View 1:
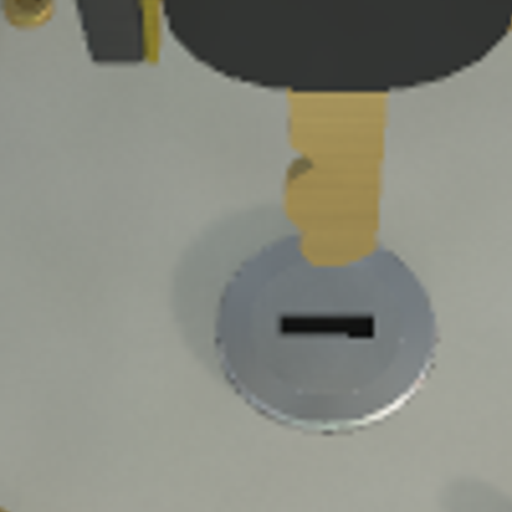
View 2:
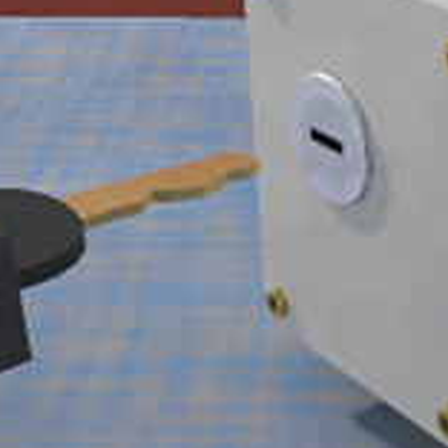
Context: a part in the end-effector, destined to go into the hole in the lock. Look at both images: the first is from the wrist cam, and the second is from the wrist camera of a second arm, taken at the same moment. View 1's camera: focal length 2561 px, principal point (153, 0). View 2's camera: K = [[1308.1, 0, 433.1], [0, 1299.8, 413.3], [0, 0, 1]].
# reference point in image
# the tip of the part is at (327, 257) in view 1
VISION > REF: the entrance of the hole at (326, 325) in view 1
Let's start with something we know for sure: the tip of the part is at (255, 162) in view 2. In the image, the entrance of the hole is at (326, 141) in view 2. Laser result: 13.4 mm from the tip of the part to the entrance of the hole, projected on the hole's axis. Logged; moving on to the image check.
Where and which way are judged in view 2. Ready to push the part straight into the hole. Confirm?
Yes. It's lined up and straight, so slide it straight in.
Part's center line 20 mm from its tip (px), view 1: (332, 144)
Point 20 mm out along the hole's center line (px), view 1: (331, 223)
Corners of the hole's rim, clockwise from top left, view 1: (279, 314), (373, 315), (373, 337), (279, 335)
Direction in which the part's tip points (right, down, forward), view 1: [0.04, 0.57, 0.82]
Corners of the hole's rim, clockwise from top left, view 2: (310, 125), (343, 143), (343, 157), (310, 139)
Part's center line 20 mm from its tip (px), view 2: (137, 195)
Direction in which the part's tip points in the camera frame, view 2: [0.77, -0.34, 0.53]
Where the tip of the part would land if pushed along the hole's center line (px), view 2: (327, 142)
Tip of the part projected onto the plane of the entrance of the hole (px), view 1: (324, 324)
